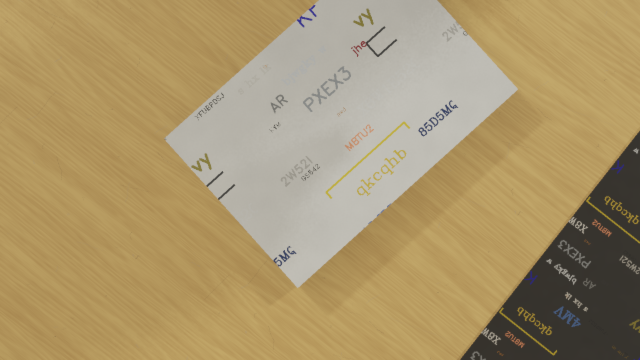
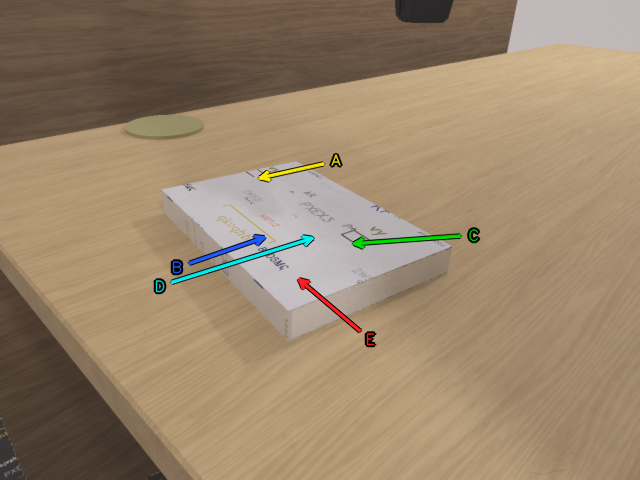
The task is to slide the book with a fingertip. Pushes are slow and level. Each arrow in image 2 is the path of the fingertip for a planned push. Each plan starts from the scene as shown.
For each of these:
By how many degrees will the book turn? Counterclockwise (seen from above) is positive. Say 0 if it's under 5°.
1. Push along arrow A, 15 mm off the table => 19
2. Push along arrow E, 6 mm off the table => -10
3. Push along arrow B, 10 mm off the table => 0
